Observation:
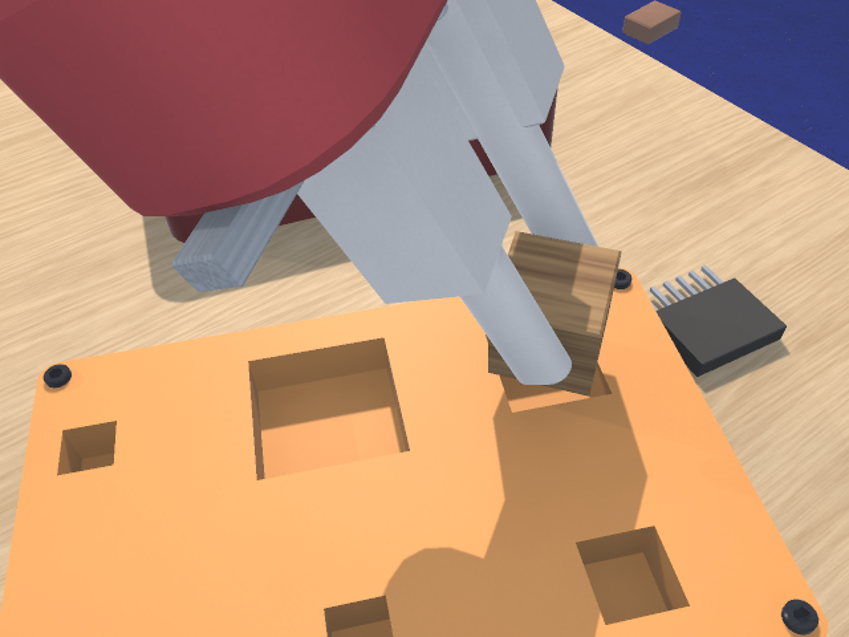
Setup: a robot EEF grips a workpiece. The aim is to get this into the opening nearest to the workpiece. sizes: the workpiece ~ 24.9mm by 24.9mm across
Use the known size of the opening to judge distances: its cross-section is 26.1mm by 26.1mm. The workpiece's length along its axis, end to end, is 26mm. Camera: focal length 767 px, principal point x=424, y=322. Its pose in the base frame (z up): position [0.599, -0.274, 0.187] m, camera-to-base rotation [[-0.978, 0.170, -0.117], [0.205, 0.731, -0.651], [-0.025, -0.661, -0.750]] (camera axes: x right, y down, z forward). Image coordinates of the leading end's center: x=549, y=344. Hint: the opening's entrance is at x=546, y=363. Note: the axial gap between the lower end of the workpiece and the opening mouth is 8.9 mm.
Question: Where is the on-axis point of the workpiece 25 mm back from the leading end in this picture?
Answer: x=555, y=283
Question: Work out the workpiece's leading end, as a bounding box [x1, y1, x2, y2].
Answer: [491, 298, 605, 395]
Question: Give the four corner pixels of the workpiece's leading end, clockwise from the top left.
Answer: x=515, y=298, x=605, y=317, x=587, y=395, x=491, y=372
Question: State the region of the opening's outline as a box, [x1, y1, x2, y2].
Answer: [485, 318, 612, 412]
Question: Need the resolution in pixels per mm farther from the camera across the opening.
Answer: 3.0
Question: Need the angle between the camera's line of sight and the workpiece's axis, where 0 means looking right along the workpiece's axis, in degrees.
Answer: 33°
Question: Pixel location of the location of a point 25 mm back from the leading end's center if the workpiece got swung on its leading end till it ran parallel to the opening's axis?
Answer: x=560, y=273
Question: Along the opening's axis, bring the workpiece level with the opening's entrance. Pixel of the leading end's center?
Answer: x=546, y=366
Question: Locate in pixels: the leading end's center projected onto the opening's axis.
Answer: x=549, y=341
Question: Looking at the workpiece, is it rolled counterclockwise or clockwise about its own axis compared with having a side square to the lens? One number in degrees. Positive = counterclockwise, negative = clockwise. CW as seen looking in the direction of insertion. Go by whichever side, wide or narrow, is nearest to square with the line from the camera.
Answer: -8
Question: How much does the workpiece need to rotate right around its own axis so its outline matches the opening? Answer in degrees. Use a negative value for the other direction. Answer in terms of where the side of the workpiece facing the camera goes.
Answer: 30
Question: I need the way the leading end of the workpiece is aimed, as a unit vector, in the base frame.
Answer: [-0.07, -0.10, -0.99]
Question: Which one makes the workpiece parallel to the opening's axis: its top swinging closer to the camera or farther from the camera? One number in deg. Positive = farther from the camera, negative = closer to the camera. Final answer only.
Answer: 7
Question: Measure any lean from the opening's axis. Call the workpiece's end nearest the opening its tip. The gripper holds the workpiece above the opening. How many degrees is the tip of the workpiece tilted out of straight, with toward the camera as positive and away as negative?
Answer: -7°
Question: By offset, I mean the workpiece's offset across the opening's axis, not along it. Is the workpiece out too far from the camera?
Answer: No
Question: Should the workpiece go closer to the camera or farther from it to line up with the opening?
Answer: Farther
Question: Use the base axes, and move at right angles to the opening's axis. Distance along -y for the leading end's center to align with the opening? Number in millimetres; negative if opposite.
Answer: 1
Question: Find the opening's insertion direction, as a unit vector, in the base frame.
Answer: [0.00, 0.00, -1.00]
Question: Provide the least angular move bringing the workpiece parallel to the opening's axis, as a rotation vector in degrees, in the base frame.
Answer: [6, -4, 0]
